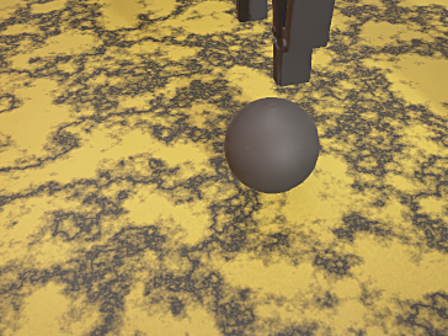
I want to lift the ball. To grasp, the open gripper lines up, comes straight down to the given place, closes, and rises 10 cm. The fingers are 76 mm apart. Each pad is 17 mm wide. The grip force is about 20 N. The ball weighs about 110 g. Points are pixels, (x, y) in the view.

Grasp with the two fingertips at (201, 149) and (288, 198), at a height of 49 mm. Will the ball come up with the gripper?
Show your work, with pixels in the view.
Way in: clear.
Between the pads: nothing. They close 5 mm to the side of it.
Answer: No
